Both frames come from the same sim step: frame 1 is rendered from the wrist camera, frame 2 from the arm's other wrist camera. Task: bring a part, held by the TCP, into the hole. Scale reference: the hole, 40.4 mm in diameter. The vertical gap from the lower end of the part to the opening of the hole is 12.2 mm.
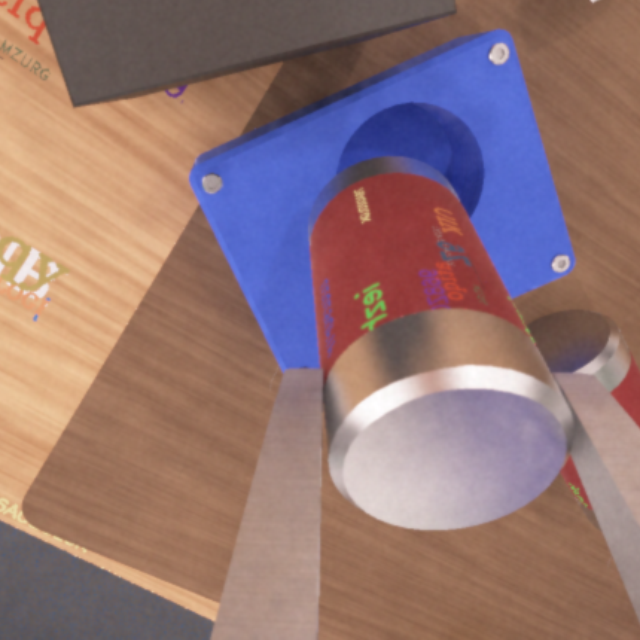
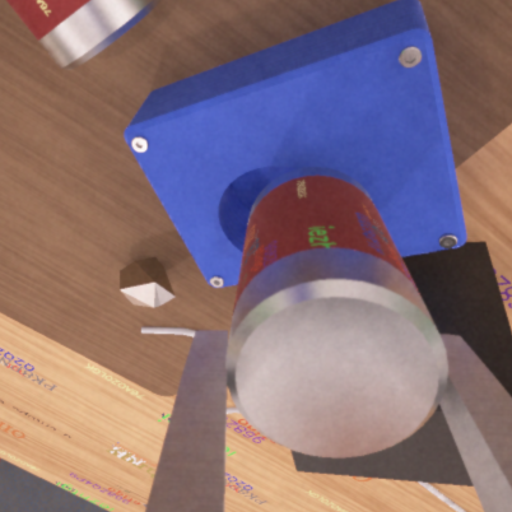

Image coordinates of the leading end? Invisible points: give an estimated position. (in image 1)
(382, 222)
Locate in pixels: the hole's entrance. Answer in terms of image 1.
(410, 181)
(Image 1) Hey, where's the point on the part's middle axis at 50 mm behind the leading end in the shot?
(423, 362)
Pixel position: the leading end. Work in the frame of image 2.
(311, 226)
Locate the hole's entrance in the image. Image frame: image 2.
(278, 219)
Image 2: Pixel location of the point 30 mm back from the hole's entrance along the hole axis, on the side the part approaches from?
(267, 283)
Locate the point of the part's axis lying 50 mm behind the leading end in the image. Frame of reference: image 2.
(323, 314)
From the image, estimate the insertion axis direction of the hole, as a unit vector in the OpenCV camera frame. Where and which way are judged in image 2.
[0.21, -0.65, 0.73]
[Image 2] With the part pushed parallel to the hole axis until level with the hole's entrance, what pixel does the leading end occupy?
(313, 202)
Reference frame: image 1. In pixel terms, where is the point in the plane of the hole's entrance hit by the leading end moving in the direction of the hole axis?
(371, 212)
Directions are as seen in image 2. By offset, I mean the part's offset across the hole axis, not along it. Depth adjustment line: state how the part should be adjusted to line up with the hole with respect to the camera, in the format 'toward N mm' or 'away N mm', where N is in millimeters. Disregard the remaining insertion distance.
away 8.3 mm
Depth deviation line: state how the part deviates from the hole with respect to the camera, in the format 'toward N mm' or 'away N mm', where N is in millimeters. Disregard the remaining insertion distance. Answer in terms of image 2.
toward 8.3 mm
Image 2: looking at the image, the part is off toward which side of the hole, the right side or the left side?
the right side
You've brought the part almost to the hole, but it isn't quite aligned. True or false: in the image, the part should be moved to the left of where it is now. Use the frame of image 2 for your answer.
True
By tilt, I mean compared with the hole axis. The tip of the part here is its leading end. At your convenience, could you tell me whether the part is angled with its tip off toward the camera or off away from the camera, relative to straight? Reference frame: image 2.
Away
